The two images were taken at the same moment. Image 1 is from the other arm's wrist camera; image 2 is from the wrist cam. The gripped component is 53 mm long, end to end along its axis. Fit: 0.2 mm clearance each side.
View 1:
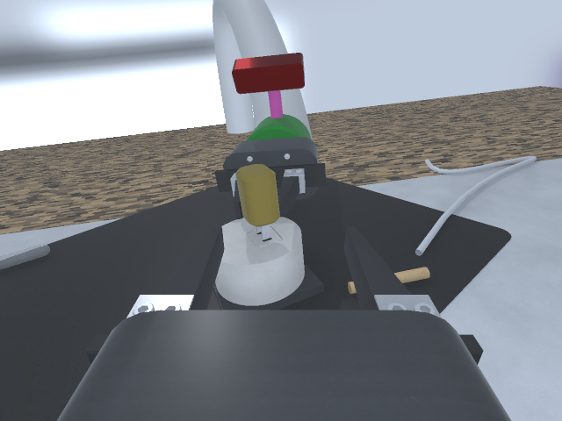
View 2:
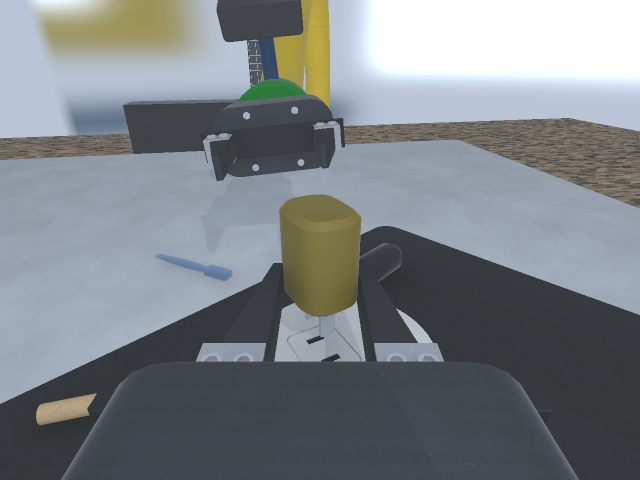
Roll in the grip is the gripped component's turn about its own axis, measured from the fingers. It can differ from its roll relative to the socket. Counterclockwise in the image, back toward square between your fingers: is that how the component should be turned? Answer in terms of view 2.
No
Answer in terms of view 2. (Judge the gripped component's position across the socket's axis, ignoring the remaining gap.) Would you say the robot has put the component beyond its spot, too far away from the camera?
Yes
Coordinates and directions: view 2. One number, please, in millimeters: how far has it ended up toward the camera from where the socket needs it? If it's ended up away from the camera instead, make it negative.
-7.5 mm
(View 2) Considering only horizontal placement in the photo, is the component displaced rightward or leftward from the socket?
It's displaced leftward.
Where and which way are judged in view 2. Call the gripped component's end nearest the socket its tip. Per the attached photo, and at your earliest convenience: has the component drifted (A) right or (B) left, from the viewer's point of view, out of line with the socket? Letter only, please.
B
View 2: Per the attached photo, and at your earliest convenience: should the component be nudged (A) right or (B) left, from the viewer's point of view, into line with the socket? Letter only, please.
A
